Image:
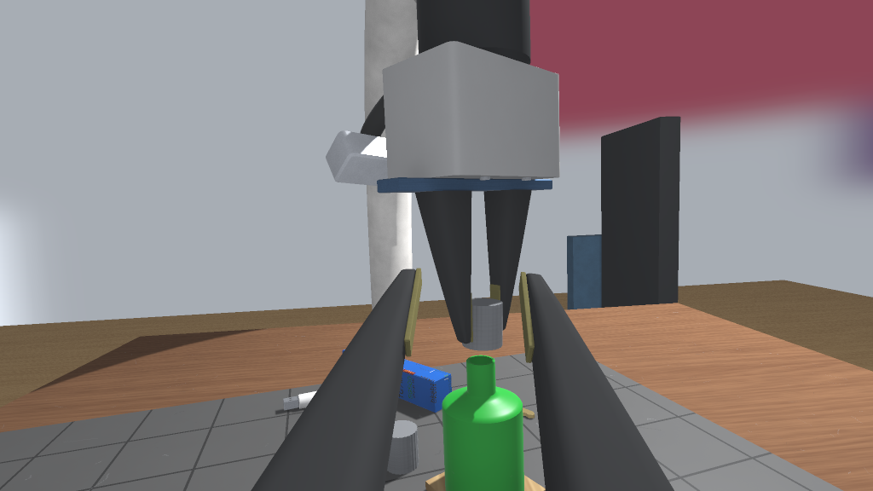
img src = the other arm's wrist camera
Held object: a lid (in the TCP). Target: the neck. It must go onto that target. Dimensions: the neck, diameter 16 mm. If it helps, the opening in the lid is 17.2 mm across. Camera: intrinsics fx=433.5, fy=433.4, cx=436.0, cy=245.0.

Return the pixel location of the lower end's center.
(482, 344)
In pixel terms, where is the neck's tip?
(480, 360)
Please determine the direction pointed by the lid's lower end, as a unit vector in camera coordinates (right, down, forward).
[0.01, 1.00, 0.07]
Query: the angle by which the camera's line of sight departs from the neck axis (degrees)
70°
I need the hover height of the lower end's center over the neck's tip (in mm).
9.1 mm
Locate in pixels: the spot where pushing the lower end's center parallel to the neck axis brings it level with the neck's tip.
(482, 360)
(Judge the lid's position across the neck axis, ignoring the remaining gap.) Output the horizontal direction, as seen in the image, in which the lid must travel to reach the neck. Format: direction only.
left
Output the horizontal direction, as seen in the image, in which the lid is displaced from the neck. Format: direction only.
right
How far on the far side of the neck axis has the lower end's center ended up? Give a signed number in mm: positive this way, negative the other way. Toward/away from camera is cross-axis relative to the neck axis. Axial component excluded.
-0.7
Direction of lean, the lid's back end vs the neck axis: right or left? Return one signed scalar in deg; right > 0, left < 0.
2
